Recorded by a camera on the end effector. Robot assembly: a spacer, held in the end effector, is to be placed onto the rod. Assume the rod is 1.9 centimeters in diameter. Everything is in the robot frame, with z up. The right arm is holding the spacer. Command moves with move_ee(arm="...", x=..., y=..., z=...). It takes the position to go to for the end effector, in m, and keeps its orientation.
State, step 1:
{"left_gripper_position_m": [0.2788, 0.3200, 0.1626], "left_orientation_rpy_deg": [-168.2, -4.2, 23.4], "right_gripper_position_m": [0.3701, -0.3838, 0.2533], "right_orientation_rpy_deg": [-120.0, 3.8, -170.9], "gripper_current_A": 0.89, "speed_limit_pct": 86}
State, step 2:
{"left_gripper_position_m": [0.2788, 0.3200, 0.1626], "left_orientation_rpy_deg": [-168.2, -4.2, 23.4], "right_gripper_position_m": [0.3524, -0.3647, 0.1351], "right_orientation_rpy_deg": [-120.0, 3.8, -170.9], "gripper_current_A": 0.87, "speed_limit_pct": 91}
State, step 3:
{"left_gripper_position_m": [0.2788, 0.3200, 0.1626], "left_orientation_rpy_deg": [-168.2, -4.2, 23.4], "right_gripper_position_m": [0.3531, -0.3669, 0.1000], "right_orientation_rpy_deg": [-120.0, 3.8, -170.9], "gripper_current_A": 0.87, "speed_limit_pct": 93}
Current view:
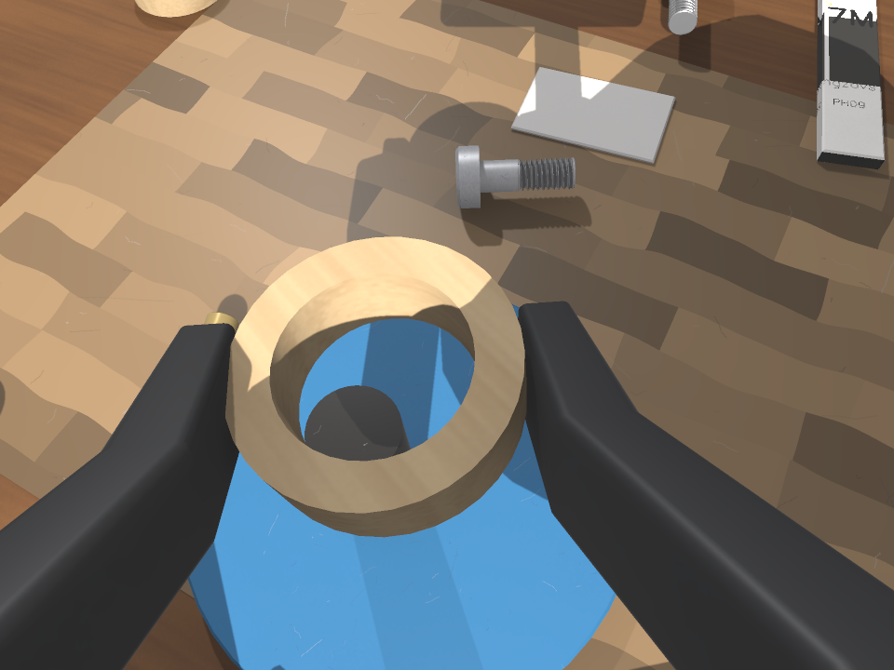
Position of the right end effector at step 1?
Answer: [0.3701, -0.3838, 0.2533]
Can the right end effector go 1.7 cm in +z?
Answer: move_ee(arm="right", x=0.3531, y=-0.3669, z=0.1170)
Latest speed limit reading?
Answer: 93%
